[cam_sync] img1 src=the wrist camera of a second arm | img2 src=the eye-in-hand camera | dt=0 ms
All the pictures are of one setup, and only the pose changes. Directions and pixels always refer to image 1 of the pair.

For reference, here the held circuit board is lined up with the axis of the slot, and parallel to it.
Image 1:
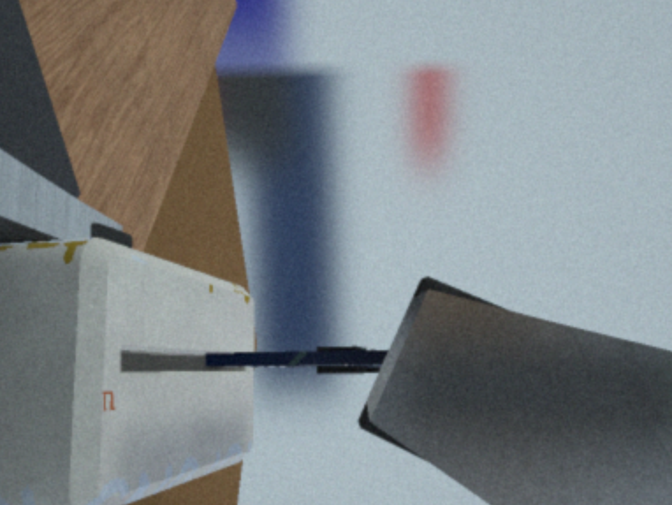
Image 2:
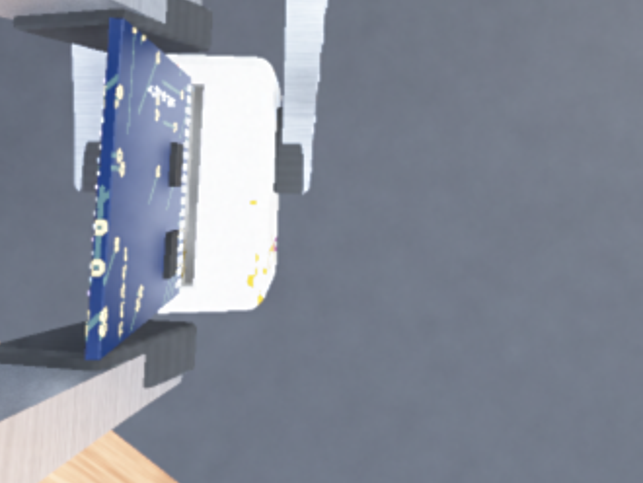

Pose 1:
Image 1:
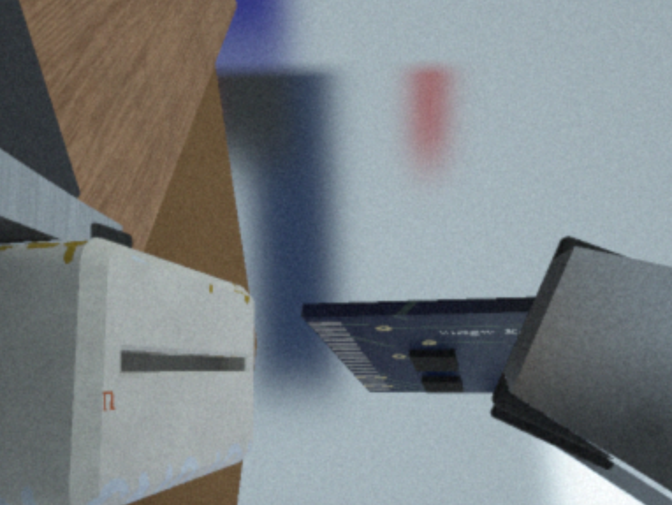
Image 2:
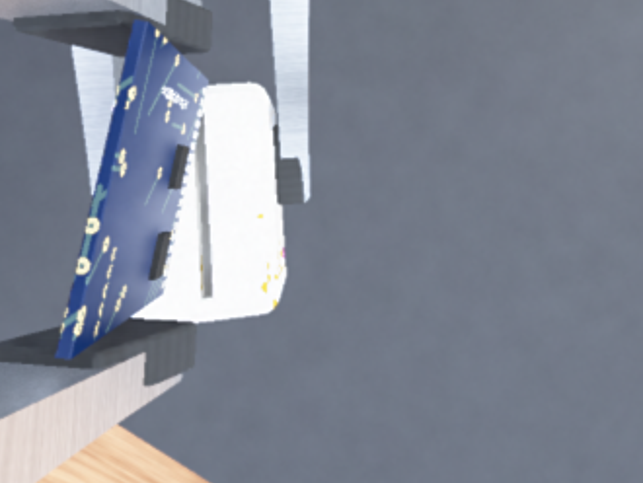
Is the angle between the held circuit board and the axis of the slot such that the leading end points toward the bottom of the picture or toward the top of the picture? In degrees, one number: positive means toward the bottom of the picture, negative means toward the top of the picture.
0

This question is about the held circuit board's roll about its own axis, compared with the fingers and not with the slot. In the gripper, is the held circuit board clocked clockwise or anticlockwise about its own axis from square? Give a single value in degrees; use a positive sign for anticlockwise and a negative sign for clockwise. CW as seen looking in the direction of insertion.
-8

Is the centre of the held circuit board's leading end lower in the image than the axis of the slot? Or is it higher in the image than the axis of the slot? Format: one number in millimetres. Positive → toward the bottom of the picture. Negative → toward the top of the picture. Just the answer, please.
-0.5

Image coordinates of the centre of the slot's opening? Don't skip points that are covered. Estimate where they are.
[198, 362]

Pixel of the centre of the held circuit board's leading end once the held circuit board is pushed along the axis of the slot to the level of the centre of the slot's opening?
[185, 359]

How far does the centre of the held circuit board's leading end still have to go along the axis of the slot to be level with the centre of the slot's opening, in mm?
23.2 mm

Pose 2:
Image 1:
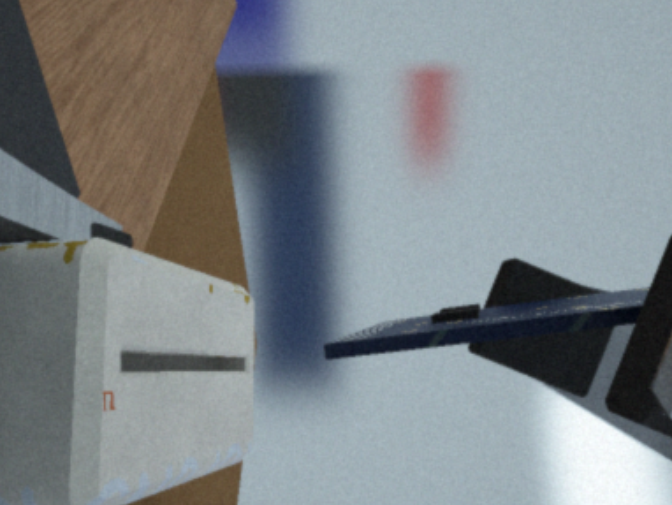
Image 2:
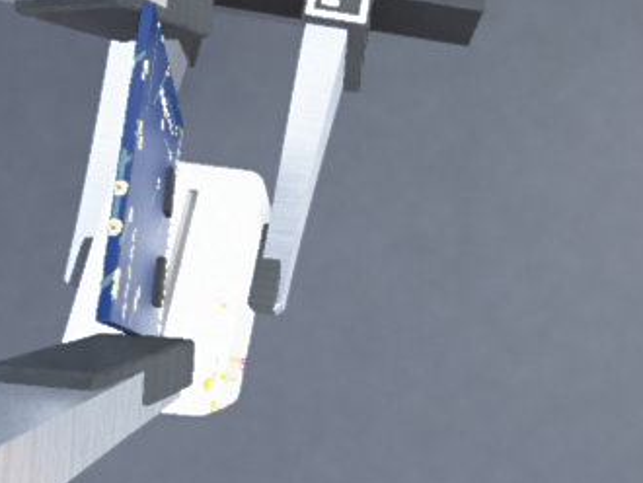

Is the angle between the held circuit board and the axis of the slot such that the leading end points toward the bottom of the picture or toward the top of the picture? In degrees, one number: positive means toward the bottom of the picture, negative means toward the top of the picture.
6

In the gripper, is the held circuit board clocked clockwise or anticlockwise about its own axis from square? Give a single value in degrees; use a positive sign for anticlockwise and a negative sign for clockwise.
-1

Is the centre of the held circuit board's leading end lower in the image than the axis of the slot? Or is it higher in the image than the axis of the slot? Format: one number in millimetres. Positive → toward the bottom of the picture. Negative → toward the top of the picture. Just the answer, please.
-3.3

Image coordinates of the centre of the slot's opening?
[198, 362]

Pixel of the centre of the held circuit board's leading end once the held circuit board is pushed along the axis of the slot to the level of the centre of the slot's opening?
[178, 340]

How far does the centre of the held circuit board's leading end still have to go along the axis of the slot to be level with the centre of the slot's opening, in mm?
26.3 mm

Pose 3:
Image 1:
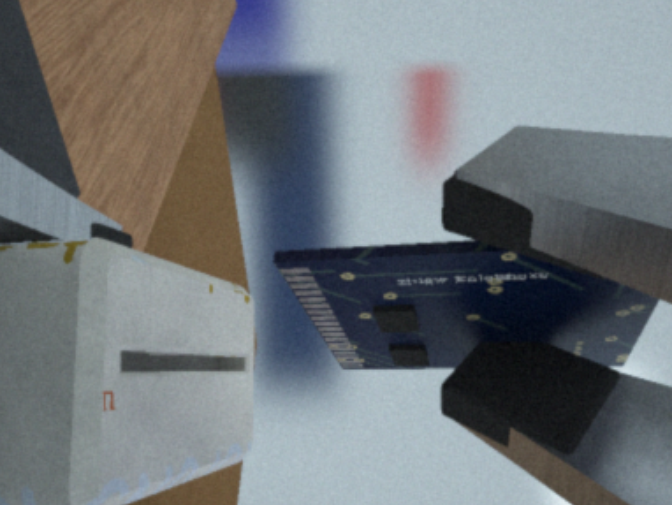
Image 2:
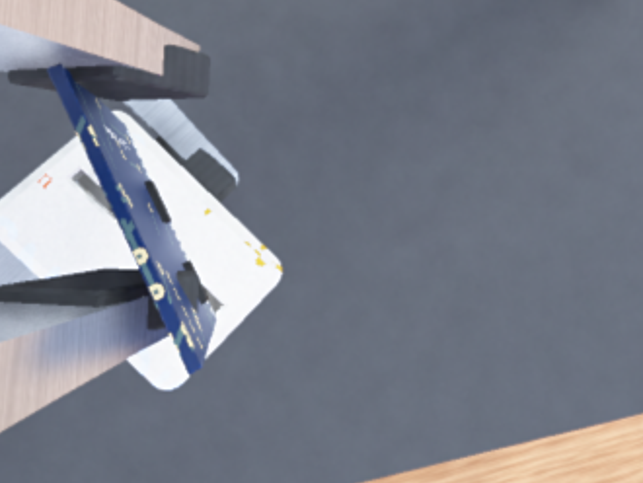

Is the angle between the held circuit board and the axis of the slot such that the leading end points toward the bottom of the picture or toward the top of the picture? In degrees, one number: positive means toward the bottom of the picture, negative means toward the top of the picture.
0

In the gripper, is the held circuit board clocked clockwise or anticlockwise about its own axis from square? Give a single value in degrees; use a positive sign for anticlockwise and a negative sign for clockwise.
27

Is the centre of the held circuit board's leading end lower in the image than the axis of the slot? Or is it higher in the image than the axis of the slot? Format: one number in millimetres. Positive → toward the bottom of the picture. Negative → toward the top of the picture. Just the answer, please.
-5.8

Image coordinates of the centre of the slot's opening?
[198, 362]

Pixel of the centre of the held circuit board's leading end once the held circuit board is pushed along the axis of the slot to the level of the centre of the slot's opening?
[203, 324]

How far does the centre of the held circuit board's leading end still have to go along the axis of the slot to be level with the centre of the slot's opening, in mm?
17.7 mm
